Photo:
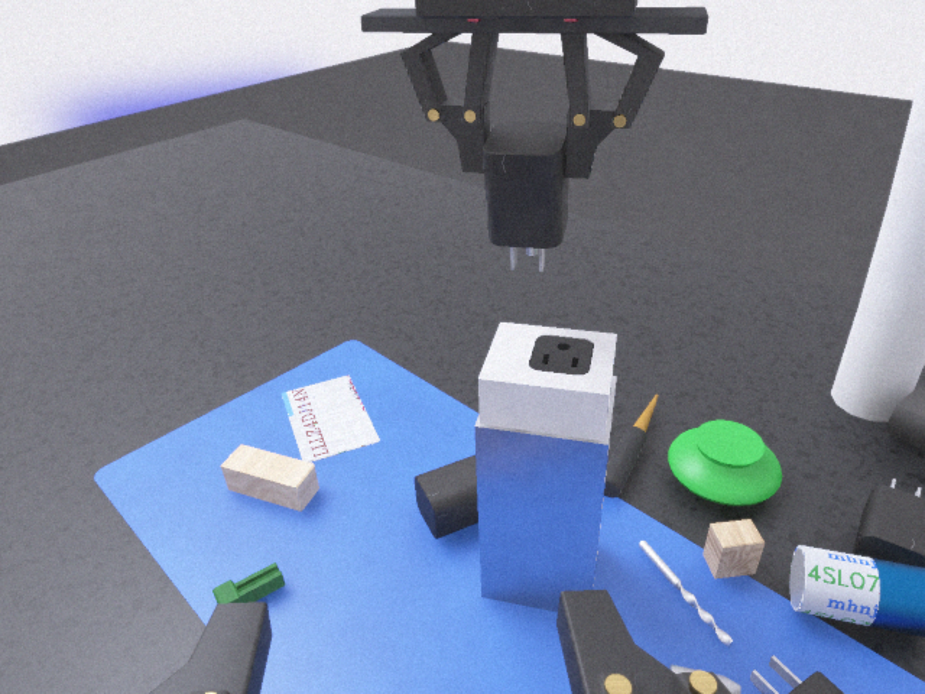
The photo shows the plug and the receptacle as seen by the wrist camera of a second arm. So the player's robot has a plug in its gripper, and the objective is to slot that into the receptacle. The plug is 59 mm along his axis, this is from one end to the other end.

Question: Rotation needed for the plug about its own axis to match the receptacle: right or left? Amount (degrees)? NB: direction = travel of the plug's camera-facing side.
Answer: 0°
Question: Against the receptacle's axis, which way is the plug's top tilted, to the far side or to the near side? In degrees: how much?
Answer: near side, 7°
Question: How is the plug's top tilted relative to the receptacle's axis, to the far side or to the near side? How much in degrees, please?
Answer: near side, 7°
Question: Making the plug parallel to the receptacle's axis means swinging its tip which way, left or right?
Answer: left
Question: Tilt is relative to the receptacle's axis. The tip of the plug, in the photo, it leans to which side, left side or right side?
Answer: right
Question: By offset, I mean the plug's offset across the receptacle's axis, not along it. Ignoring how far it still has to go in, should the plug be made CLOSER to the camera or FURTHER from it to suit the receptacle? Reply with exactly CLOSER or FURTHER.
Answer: CLOSER
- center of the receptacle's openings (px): x=561, y=354
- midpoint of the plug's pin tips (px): x=529, y=261
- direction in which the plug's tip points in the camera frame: [0.09, 0.76, 0.65]
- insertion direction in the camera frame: [0.04, 0.83, 0.56]
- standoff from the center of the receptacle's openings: 29 mm
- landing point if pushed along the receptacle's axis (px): x=528, y=315
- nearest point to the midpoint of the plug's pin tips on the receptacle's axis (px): x=564, y=296
